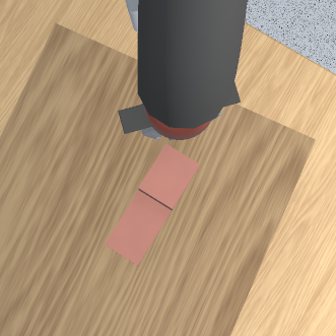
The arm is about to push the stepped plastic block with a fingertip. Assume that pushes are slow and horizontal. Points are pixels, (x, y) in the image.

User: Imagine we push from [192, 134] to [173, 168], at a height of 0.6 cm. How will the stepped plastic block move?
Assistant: It slides along with almost no turn.
